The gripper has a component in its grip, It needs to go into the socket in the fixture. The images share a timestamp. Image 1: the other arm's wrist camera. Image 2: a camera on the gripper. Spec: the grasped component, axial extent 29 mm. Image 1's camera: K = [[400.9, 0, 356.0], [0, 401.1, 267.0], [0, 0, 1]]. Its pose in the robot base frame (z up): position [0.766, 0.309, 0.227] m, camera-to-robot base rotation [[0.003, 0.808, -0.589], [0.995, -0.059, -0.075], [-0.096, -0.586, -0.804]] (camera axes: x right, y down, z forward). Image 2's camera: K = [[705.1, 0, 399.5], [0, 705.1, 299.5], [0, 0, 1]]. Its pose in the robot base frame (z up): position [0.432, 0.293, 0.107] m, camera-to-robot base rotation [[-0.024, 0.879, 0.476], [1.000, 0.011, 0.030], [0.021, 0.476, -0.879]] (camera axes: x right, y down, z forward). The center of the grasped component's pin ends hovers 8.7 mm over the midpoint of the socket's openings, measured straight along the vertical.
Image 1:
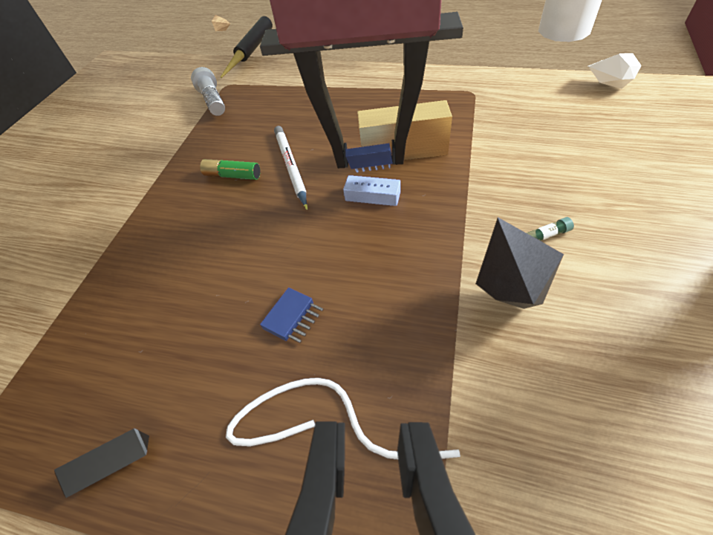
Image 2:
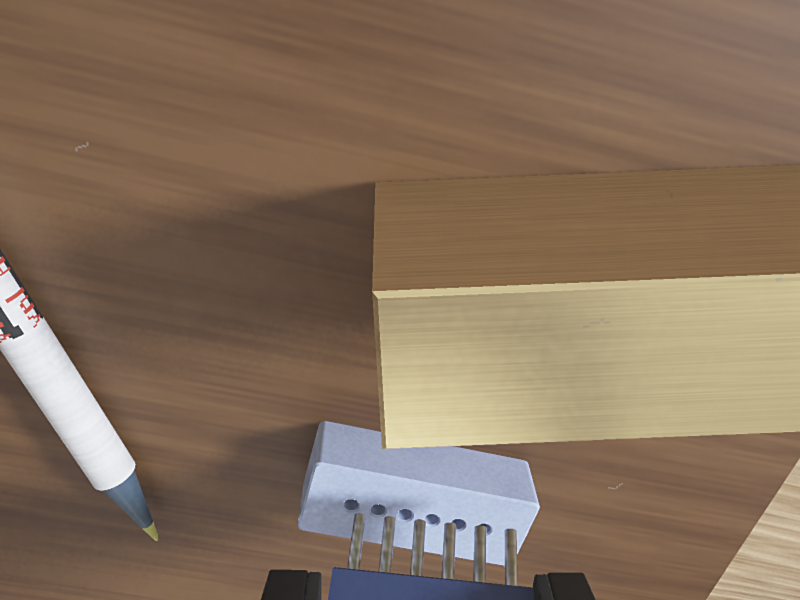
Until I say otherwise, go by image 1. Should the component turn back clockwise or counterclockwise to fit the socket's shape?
clockwise
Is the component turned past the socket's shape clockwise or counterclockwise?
counterclockwise
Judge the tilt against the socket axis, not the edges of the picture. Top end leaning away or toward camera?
toward
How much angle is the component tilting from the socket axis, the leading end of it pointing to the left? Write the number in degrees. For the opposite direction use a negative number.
-6
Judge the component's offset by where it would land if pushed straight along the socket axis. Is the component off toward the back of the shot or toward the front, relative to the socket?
Toward the back
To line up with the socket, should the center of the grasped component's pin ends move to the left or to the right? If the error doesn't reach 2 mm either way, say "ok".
Left
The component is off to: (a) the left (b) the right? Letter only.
b
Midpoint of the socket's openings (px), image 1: [371, 184]
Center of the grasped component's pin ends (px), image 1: [373, 169]
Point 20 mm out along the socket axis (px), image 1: [369, 164]
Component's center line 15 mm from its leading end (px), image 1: [370, 159]
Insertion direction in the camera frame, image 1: [0.10, 0.59, 0.80]
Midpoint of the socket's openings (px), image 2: [418, 518]
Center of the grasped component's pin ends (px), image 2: [435, 523]
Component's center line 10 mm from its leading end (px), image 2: [431, 583]
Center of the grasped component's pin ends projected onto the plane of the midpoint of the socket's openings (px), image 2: [432, 486]
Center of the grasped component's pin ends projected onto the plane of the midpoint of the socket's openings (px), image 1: [374, 177]
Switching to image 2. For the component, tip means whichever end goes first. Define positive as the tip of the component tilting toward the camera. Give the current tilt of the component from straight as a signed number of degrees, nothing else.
22
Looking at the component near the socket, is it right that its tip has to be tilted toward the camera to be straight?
No
